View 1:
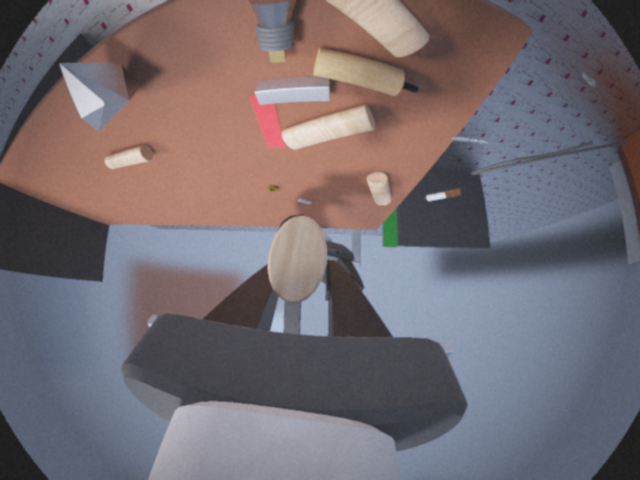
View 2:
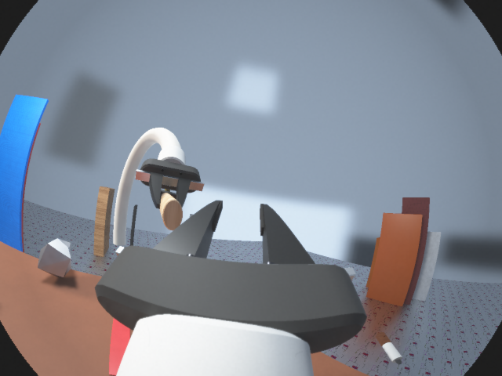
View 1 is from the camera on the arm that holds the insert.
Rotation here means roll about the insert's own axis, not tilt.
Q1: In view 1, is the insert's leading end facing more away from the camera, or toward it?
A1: Away

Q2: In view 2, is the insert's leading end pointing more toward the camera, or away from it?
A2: Toward

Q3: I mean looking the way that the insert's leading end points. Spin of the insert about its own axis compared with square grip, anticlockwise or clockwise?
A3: Clockwise

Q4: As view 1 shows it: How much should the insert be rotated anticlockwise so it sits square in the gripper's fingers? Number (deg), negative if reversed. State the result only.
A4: 4

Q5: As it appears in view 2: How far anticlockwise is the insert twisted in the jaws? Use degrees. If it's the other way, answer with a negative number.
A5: 4
